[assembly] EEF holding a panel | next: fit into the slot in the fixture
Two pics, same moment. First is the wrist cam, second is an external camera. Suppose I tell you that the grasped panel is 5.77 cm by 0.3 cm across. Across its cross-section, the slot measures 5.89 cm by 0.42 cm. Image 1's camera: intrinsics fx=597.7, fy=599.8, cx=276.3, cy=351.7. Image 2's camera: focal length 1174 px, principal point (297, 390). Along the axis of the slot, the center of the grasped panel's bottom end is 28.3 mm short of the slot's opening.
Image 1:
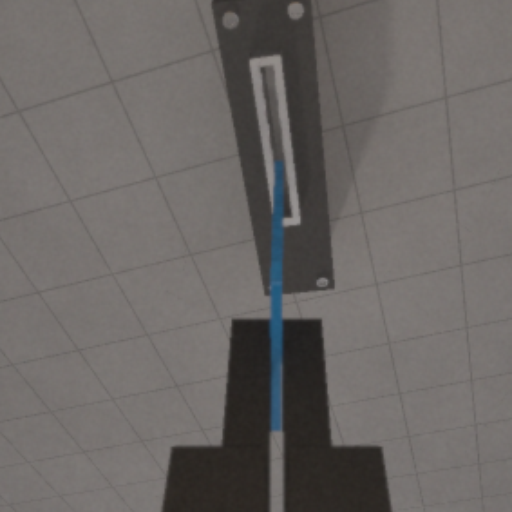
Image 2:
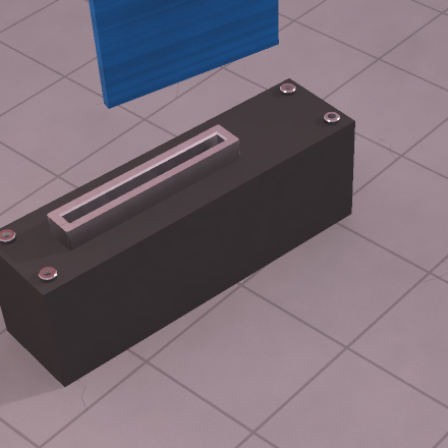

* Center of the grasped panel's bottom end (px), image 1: (278, 236)
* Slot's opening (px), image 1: (277, 149)
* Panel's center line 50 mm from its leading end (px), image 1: (277, 326)
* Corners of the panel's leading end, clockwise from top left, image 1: (274, 160), (283, 160), (282, 299), (274, 299)
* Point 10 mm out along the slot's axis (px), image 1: (277, 161)
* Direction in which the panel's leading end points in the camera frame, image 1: [0.01, -0.69, 0.73]
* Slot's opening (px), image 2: (146, 175)
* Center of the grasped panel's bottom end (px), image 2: (193, 73)
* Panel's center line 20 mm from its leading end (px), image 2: (189, 12)
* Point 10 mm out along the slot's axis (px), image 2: (142, 149)
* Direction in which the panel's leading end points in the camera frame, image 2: [0.00, 0.65, 0.76]
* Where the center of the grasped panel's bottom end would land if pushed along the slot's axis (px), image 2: (200, 152)
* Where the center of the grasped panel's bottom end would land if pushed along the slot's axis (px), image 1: (278, 197)
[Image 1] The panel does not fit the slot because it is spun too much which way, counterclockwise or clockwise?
clockwise
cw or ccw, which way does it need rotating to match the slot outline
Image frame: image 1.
ccw
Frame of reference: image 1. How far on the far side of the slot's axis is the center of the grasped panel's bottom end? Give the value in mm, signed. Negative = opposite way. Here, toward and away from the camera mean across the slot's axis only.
19.6
